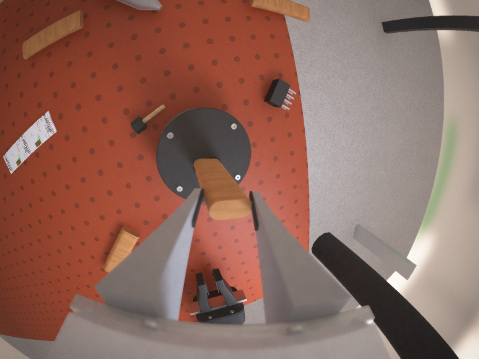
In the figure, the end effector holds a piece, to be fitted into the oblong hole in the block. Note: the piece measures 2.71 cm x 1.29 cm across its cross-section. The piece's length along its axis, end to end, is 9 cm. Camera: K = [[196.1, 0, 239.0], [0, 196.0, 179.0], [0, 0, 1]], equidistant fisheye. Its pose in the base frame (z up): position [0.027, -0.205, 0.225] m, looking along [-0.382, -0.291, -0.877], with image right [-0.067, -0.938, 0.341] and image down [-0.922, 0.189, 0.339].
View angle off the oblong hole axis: 20°

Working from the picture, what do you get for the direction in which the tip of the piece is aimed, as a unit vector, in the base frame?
[0.02, -0.03, -1.00]
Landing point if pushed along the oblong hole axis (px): (206, 164)

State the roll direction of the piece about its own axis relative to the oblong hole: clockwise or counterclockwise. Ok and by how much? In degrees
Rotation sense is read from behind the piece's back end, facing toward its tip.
Clockwise, 8°

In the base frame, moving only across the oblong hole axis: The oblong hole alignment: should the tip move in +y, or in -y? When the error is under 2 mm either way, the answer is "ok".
ok

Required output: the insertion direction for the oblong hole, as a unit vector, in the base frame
[0.00, 0.00, -1.00]
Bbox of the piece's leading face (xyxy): [193, 158, 220, 171]
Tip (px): (207, 164)

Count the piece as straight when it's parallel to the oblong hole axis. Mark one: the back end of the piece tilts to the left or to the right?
left

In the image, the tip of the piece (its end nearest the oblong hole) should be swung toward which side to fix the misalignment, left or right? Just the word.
left
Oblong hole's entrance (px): (207, 165)
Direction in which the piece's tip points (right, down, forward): [-0.31, -0.36, 0.88]

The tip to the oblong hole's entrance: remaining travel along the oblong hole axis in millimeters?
Unclear from this far: about 0 to 10 mm. A closer look would help.

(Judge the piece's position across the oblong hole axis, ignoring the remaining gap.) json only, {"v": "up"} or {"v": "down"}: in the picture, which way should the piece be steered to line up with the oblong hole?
{"v": "down"}

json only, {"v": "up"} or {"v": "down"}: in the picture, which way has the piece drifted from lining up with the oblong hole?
{"v": "up"}
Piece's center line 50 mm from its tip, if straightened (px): (219, 182)
